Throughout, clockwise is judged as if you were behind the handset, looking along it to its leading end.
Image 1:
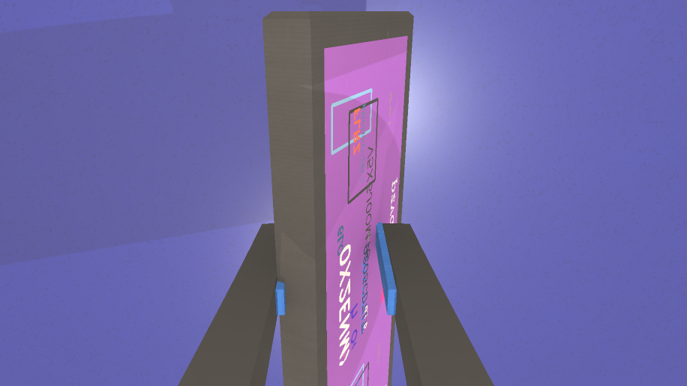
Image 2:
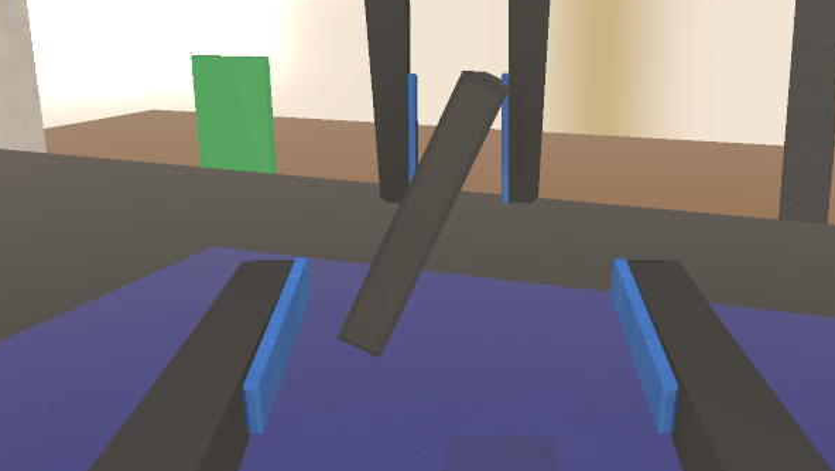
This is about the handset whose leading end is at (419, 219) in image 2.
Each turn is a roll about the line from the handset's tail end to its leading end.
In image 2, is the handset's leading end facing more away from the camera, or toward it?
Toward

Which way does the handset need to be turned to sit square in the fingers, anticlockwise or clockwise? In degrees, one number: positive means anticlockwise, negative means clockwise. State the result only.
-26
